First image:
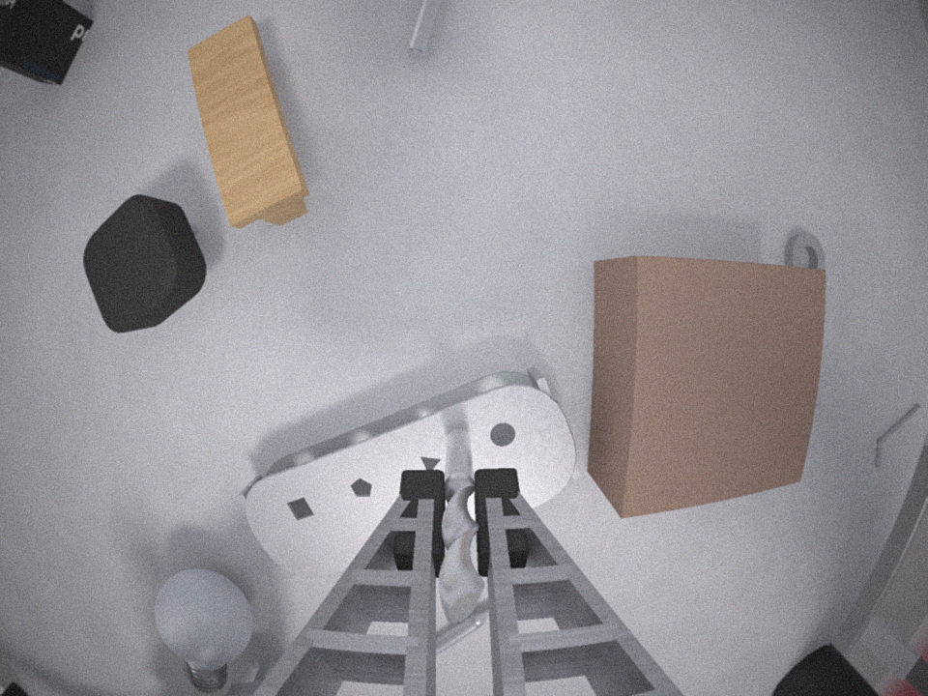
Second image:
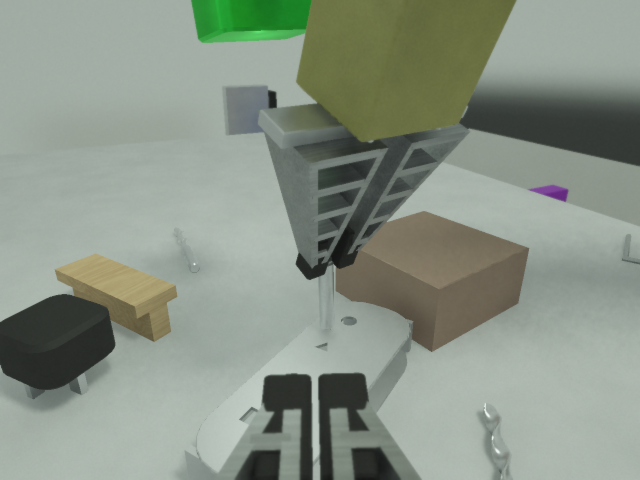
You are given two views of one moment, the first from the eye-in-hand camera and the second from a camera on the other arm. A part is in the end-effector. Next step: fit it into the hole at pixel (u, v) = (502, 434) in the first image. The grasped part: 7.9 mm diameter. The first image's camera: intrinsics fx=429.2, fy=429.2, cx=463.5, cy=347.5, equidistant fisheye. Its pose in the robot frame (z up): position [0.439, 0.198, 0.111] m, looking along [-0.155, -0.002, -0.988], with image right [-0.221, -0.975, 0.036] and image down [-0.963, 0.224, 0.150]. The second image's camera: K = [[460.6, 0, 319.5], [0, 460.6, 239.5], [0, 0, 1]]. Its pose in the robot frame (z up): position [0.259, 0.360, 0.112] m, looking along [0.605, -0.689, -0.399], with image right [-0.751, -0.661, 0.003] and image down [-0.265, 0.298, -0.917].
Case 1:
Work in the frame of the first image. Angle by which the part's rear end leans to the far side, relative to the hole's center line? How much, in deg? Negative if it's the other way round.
-2

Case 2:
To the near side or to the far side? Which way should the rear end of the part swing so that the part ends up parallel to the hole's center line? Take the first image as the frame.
Far side
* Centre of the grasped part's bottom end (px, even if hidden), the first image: [458, 439]
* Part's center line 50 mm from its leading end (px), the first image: [460, 511]
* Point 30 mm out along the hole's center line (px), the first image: [515, 471]
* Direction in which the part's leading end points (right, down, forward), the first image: [-0.02, -0.12, 0.99]
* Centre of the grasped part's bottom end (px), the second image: [327, 326]
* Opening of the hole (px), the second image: [349, 320]
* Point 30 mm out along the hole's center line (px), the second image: [350, 271]
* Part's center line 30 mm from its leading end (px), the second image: [325, 274]
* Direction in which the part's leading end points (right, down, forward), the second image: [0.03, 0.92, 0.39]
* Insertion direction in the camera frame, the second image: [0.00, 0.92, 0.40]
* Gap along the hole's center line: 2.5 mm
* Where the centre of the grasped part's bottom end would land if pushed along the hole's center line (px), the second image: [327, 330]
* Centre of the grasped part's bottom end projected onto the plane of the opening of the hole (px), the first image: [458, 436]
